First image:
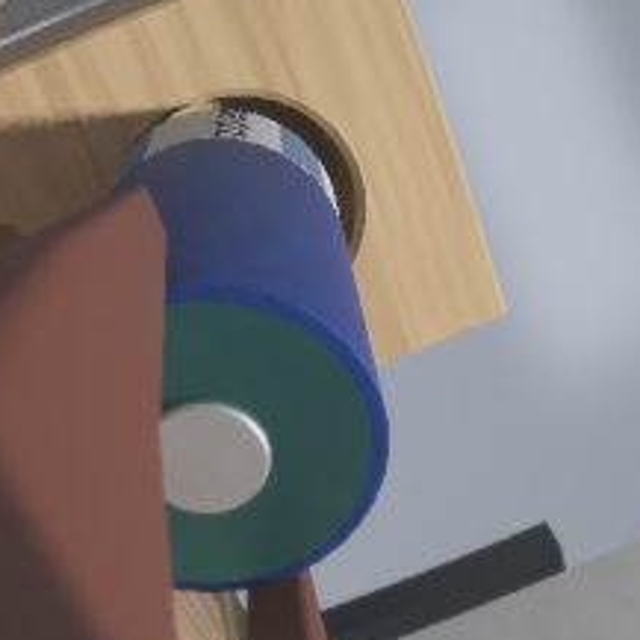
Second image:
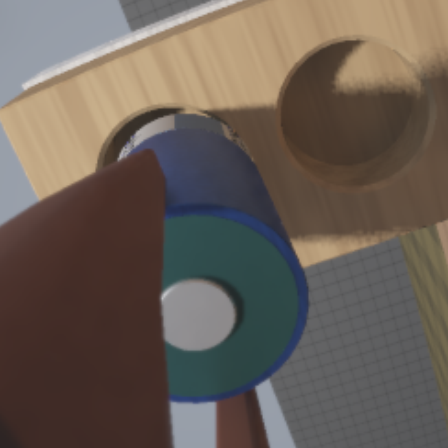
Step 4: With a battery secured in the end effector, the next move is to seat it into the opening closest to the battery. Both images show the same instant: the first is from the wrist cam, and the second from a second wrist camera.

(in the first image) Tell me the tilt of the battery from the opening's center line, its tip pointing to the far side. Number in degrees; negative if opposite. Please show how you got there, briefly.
Tip at (221, 220)
50 mm back along its center line: (209, 393)
If it were straight, that would be at (261, 367)
The difference has a component of 11.3 px to the far side
At about 9.22 px/mm, that's 11.3 / 9.22 = 1.2 mm
Its rear end leans asin(1.2 / 50) = 1° that way, so its tip points to the near side
=> -1
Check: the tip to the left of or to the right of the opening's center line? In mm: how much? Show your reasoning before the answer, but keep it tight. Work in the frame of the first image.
Tip at (221, 220), opening at (239, 215)
Gap along the axis ≈ 1.9 mm
Pushed straight in, it lands at (220, 217)
Its miss has a component of 19.0 px left
Scale that way ≈ 6.94 px/mm
Offset = 19.0 / 6.94 = 2.7 mm
=> Left, 2.7 mm
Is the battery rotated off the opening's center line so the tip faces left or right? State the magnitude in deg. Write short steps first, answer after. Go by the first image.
Tip at (221, 220)
50 mm back along its center line: (209, 393)
If it were straight, that would be at (261, 367)
The difference has a component of 58.4 px left
At about 10.24 px/mm, that's 58.4 / 10.24 = 5.7 mm
Its rear end leans asin(5.7 / 50) = 7° that way, so its tip points right
=> Right, 7 degrees
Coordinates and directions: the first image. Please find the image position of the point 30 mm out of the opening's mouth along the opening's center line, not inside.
(264, 287)
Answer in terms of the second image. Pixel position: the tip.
(185, 183)
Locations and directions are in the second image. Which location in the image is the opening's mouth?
(174, 180)
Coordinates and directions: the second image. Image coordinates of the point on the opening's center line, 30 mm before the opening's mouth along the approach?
(159, 236)
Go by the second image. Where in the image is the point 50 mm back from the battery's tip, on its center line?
(192, 279)
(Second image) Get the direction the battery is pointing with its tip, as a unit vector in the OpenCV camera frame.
[-0.03, -0.36, 0.93]
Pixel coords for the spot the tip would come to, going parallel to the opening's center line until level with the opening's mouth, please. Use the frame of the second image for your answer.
(186, 180)
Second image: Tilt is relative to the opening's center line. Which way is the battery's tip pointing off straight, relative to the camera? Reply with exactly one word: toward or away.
away
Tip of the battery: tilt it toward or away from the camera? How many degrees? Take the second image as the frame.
Toward, 5°
